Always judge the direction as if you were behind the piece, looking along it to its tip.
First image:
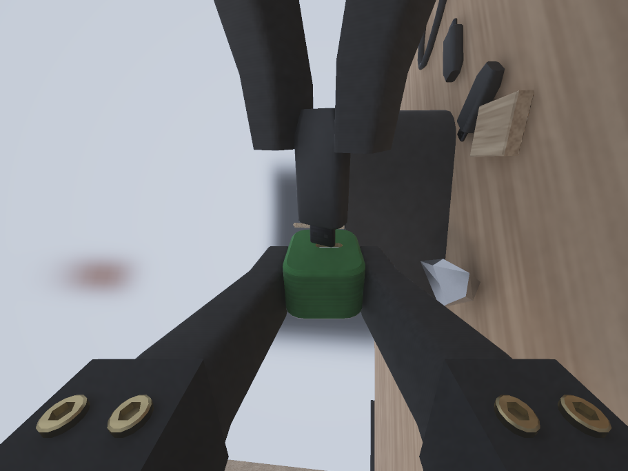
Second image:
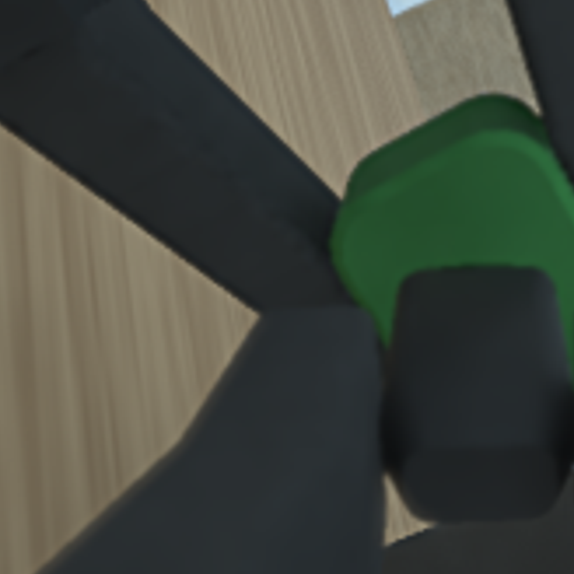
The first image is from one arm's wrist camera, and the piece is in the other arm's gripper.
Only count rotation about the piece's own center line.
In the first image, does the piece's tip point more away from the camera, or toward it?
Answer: Away
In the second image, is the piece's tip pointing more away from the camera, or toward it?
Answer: Away
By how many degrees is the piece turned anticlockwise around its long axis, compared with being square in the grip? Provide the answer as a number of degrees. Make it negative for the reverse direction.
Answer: 0
